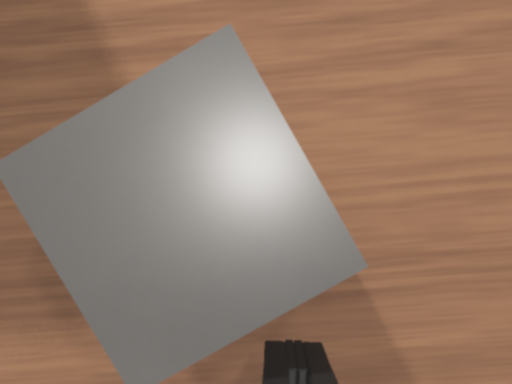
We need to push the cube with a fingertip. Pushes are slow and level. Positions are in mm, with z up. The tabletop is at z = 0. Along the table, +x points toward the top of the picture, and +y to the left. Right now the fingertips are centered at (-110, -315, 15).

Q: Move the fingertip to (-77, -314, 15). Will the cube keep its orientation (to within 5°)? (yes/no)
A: no

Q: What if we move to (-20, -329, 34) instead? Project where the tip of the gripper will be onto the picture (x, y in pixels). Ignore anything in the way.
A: (356, 24)

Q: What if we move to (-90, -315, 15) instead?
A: (293, 283)

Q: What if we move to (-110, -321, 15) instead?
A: (313, 349)
